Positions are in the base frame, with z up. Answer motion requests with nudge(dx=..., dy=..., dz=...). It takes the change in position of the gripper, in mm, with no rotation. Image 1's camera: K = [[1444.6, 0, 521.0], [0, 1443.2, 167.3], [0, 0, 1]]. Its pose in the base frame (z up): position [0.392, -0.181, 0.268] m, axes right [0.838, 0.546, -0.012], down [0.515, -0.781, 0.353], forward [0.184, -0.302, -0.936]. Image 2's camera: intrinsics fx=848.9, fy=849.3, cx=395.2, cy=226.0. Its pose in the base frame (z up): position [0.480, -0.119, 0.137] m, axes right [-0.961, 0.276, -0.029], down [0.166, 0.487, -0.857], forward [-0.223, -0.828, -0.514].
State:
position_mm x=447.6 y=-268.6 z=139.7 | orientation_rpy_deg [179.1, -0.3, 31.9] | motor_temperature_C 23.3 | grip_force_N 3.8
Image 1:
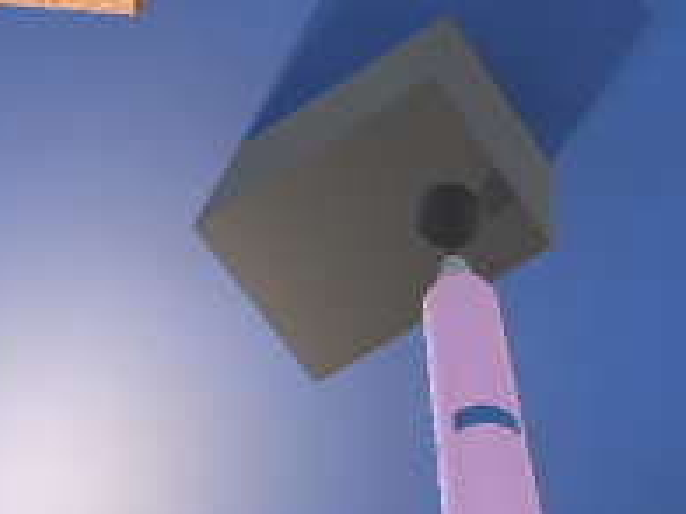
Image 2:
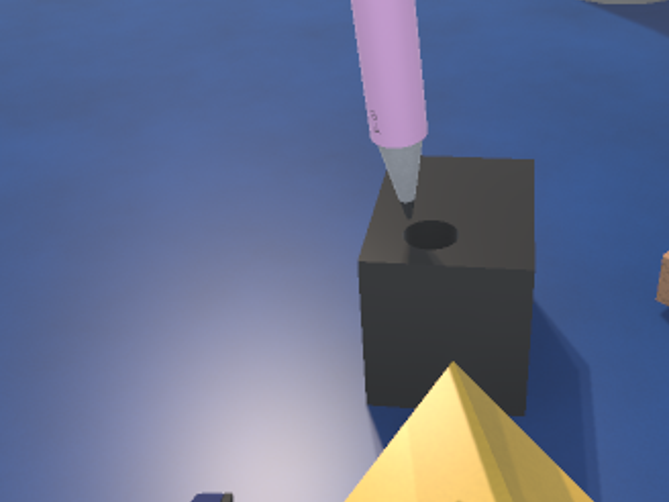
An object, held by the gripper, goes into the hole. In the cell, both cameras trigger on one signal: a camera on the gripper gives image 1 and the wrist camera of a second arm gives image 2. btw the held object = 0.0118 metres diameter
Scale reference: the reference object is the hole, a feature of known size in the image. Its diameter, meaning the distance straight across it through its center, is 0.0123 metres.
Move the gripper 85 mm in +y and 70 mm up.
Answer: nudge(dx=0.0, dy=85.0, dz=70.0)
